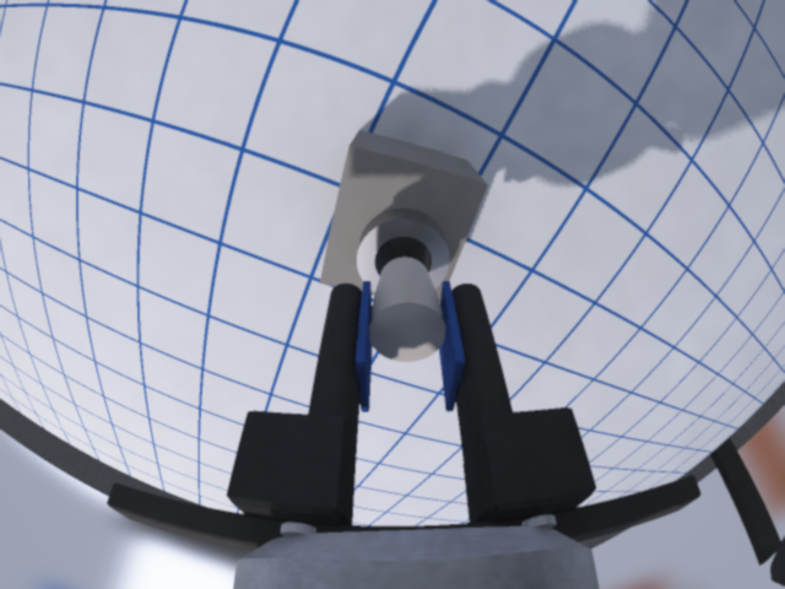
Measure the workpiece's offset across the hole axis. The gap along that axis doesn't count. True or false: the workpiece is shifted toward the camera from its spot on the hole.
False
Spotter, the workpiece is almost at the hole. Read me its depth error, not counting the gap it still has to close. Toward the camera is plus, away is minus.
-1 mm
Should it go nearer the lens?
Yes
